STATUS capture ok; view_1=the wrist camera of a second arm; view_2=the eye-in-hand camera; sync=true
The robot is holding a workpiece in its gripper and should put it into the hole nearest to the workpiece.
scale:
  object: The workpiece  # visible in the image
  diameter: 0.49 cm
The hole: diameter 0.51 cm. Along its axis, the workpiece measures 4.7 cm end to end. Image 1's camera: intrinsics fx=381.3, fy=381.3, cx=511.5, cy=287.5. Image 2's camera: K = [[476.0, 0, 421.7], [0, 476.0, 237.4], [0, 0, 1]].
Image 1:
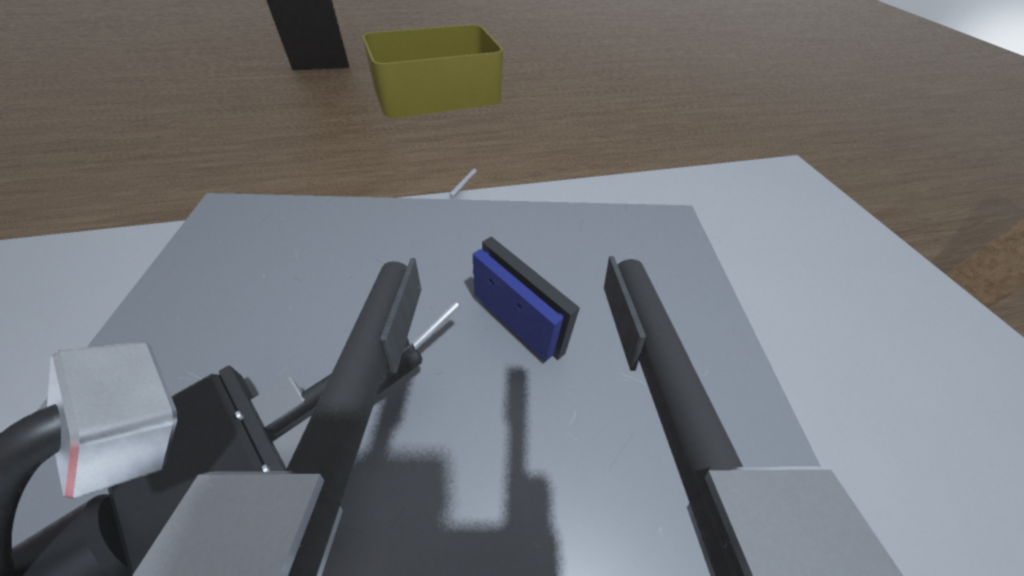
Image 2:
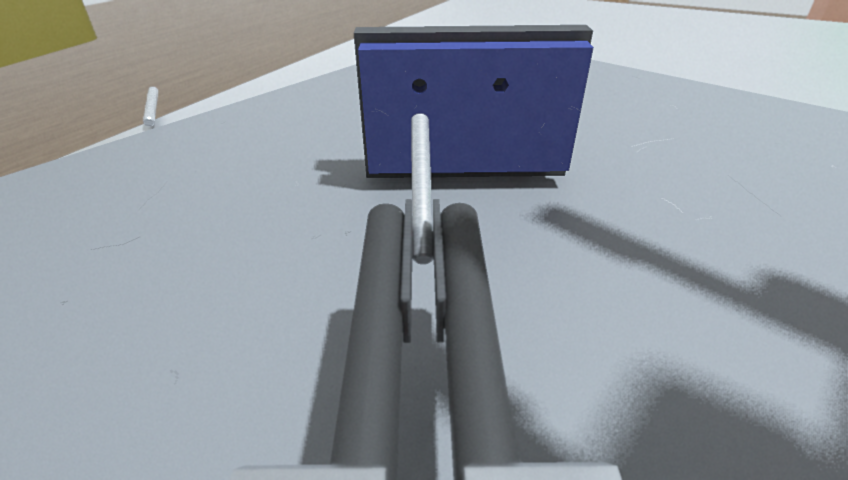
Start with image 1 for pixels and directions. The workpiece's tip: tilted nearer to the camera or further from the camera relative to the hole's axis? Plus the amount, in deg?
nearer, 16.0°

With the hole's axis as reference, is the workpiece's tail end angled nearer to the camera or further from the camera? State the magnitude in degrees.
further, 16.0°

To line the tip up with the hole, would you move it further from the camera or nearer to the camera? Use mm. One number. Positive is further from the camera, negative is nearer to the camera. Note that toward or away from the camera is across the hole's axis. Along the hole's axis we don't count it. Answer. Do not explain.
0.0

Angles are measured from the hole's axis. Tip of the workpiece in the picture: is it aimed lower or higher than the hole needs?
higher
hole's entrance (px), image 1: (491, 282)
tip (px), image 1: (458, 303)
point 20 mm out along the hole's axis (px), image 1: (467, 297)
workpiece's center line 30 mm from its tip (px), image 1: (422, 337)
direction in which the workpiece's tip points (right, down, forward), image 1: [0.70, -0.69, 0.18]
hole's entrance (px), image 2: (419, 86)
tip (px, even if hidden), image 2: (419, 119)
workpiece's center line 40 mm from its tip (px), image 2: (422, 234)
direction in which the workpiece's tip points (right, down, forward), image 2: [-0.02, -0.83, 0.56]
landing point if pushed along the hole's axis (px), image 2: (419, 86)
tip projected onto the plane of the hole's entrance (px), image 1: (491, 281)
